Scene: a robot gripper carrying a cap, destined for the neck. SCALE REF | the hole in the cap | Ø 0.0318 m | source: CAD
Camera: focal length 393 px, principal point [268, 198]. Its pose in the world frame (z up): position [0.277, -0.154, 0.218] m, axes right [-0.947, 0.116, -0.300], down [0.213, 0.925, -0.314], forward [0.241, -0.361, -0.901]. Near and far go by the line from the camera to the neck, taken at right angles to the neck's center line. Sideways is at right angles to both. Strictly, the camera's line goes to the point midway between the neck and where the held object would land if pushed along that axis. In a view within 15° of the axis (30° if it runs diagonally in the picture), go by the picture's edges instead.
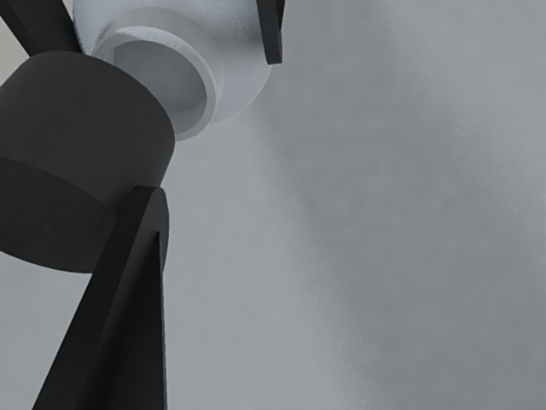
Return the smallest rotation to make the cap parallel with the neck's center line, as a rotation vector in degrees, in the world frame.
[3, -3, 6]
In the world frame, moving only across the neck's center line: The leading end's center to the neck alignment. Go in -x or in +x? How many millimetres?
-x, 8.6 mm
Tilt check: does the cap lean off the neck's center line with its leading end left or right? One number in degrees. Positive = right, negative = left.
1
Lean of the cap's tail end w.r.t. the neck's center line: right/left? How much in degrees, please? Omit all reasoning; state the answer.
Left, 1°
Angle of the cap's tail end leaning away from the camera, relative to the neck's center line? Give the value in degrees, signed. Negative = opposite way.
7
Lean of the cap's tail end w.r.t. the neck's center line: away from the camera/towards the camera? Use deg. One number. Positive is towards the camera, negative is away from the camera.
-7
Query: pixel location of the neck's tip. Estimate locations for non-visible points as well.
[153, 92]
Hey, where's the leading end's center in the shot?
[97, 123]
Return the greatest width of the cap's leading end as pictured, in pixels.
177 px
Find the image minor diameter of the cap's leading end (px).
105 px
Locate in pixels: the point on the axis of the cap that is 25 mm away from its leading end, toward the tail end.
[41, 214]
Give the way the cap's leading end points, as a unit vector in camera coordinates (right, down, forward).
[0.12, -0.77, 0.63]
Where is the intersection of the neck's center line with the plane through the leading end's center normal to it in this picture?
[139, 124]
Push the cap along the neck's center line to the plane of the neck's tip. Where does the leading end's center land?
[116, 91]
